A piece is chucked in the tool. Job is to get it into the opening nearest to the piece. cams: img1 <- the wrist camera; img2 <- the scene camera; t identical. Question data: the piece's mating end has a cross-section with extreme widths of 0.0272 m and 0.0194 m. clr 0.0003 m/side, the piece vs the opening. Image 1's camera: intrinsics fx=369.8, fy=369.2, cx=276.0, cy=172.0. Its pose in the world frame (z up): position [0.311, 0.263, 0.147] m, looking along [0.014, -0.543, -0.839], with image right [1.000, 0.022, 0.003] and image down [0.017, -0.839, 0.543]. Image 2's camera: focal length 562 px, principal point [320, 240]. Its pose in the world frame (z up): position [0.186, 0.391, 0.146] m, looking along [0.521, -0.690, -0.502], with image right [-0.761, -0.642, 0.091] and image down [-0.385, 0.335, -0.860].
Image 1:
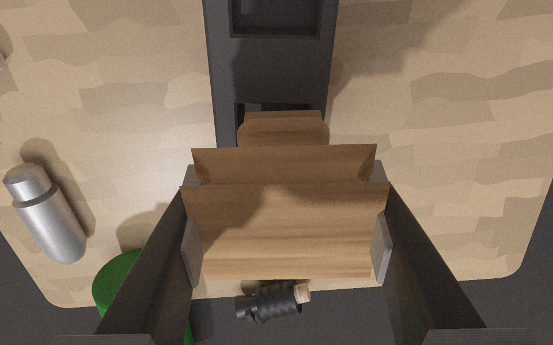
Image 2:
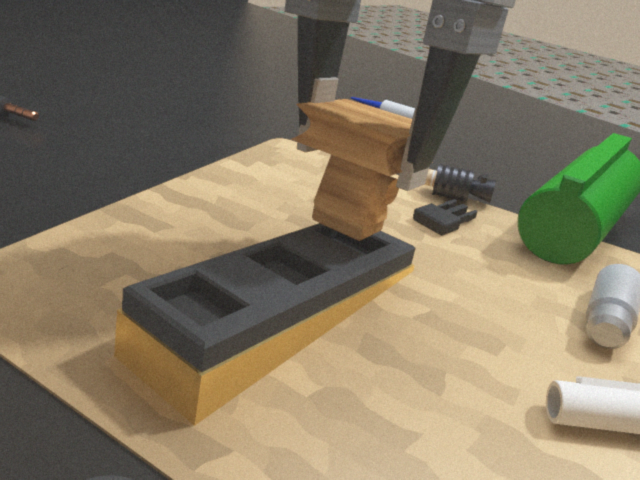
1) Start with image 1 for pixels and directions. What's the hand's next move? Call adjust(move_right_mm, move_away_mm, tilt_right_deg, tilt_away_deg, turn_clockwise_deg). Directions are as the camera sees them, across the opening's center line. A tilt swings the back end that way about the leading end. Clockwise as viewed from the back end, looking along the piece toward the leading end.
adjust(-3.9, 0.9, 0, 0, 3)
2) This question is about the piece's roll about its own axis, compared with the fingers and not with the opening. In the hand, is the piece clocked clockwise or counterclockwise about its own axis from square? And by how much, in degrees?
0.0°
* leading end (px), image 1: [283, 131]
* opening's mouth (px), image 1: [273, 127]
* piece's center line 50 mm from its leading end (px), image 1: [285, 232]
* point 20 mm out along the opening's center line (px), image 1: [272, 159]
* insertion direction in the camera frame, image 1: [0.00, -0.64, 0.77]
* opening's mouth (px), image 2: [352, 236]
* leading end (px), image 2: [346, 225]
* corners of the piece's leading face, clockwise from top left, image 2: [313, 220], [335, 211], [380, 230], [359, 240]
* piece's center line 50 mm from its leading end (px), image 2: [368, 120]
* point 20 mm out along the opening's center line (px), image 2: [361, 197]
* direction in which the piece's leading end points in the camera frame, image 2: [-0.17, 0.89, 0.41]
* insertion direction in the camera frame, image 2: [-0.17, 0.89, 0.41]
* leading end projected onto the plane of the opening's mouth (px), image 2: [344, 234]
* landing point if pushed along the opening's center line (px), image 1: [283, 125]
